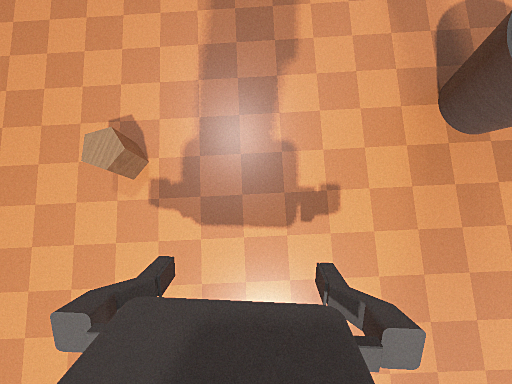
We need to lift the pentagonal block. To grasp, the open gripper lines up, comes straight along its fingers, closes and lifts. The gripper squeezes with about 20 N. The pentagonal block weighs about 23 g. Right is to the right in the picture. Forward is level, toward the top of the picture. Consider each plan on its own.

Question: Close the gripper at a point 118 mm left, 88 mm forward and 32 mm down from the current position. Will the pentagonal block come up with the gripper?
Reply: Yes.

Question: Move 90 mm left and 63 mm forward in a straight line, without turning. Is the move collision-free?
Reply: Yes.

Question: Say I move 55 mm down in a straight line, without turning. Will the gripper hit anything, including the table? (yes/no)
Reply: no

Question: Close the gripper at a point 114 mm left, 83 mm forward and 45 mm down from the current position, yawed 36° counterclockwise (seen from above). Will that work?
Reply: Yes.

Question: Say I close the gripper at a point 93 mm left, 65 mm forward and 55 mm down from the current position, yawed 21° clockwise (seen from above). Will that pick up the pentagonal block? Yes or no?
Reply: No

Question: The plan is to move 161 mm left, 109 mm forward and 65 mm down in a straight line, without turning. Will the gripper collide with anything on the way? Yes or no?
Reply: Yes

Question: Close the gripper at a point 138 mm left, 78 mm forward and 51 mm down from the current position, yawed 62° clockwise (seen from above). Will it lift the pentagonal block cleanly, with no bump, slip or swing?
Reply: No.

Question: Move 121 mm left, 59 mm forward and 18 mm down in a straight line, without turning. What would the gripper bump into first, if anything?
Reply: Nothing

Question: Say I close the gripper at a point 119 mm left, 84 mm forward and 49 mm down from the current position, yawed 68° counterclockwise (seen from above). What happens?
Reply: It's held firmly, and lifts cleanly.

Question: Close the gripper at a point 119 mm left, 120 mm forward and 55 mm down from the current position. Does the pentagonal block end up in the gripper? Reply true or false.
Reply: false
